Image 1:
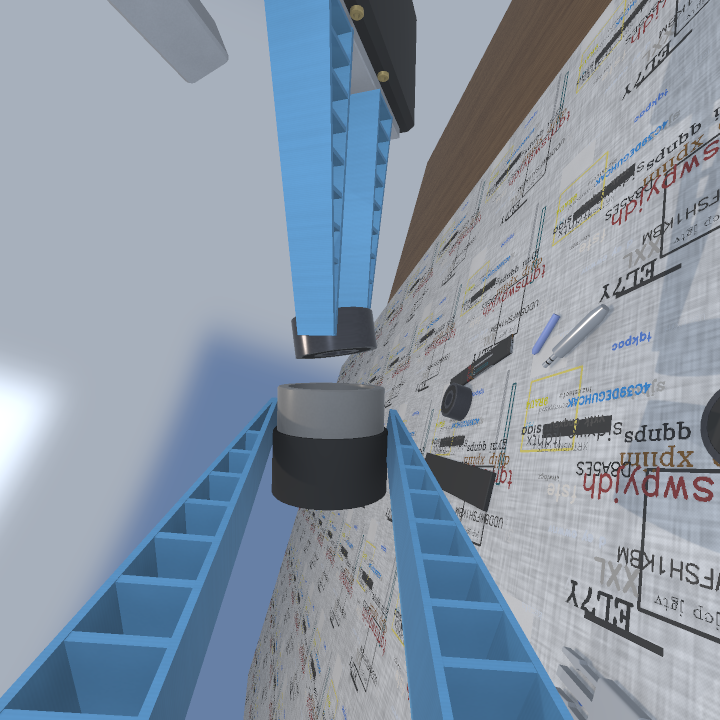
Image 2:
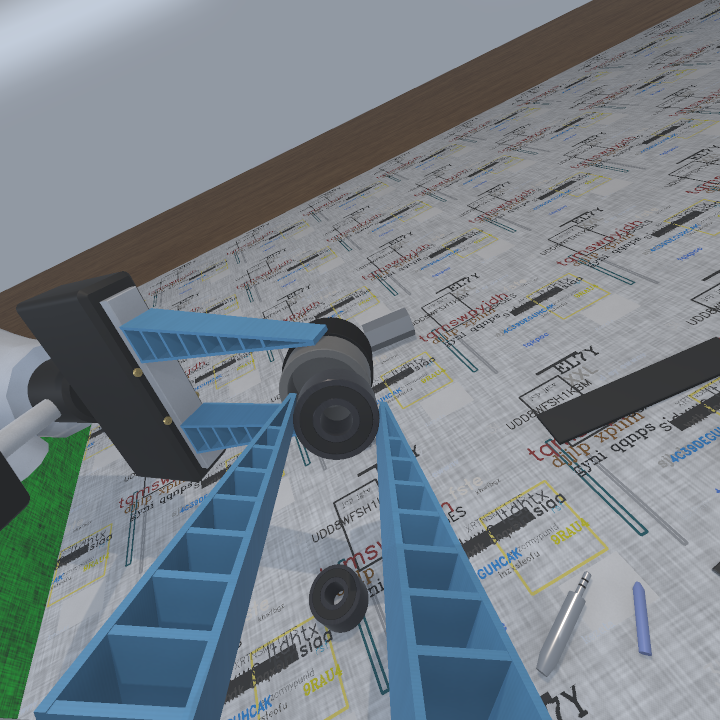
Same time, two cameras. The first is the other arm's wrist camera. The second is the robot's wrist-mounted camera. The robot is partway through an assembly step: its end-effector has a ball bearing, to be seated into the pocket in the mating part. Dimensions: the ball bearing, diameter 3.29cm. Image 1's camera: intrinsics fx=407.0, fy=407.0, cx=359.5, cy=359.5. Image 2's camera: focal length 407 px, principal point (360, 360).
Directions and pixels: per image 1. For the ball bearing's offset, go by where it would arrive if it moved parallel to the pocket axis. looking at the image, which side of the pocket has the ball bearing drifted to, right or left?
right
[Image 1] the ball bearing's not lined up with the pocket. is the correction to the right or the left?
to the left
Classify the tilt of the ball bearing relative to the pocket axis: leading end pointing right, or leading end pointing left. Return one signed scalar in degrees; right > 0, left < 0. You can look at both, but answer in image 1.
8.4
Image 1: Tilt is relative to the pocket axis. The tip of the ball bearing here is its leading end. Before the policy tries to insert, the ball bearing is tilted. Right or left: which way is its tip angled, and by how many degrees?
Right, 8.4 degrees
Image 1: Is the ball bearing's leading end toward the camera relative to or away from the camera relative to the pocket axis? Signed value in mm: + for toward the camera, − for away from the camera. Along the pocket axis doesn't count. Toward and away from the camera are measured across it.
-5.7
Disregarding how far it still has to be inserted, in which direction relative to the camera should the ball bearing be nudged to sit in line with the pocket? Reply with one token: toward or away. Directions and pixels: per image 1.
toward
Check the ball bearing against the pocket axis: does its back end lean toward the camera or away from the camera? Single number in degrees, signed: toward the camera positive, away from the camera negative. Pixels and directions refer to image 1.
-4.9
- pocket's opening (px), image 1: (331, 386)
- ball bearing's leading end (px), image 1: (336, 353)
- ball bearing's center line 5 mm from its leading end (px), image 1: (335, 340)
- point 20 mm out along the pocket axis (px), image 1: (332, 334)
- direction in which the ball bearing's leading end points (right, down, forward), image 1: [0.13, 0.99, -0.06]
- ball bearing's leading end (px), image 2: (337, 406)
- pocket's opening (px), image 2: (325, 391)
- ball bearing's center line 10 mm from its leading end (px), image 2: (336, 415)
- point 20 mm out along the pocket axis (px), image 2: (321, 415)
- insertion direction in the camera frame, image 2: [0.00, -0.40, 0.92]
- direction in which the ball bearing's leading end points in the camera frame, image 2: [-0.04, -0.24, 0.97]
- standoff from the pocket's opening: 12.9 mm
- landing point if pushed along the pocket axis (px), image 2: (338, 391)
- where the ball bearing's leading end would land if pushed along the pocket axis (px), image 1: (336, 385)
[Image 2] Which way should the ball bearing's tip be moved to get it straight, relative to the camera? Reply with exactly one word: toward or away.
toward
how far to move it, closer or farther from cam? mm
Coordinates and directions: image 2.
farther, 0.8 mm
